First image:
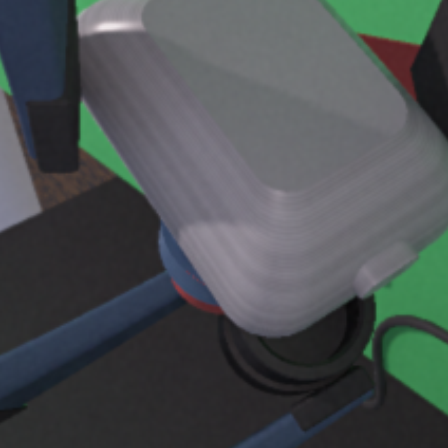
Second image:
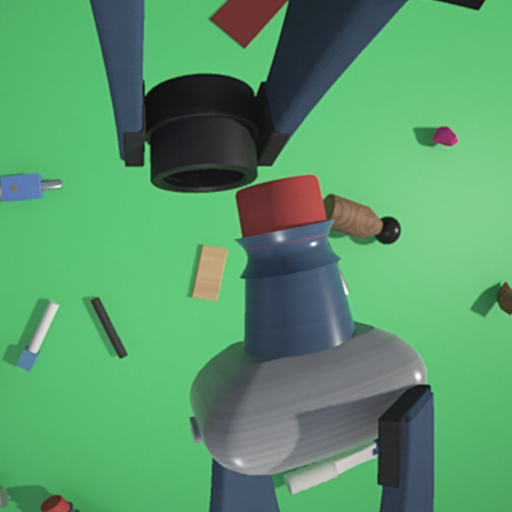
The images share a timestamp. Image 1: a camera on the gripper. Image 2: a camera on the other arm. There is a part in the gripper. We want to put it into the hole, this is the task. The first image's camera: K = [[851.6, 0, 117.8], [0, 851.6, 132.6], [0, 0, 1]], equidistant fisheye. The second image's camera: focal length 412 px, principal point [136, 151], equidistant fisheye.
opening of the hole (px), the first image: [307, 308]
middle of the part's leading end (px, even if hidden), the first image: [222, 264]
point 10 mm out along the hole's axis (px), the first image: [318, 299]
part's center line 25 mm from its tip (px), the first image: [236, 210]
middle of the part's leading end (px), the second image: [276, 184]
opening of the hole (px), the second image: [204, 181]
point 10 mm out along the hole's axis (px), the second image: [205, 218]
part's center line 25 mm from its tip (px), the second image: [292, 284]
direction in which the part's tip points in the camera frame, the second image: [-0.14, -0.96, 0.24]
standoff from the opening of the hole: 4 mm
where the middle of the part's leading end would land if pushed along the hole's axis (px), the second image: [274, 169]
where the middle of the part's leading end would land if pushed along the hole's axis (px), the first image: [220, 268]
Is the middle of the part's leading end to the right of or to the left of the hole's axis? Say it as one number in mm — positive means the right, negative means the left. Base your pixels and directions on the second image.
19
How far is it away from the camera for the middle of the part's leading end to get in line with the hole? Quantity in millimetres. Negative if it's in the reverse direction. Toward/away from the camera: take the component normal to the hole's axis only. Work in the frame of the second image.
6
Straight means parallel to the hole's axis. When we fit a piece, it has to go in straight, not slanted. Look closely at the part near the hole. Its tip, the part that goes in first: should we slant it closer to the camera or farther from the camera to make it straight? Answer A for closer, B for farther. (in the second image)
B
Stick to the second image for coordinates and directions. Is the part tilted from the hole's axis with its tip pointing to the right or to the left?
left
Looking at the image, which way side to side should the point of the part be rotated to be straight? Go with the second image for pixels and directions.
Right
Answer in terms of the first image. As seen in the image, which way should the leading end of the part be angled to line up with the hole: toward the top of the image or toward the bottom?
top
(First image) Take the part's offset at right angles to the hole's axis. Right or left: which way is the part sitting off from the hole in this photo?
left
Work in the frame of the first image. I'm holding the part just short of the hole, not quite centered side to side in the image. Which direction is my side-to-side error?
Leftward.
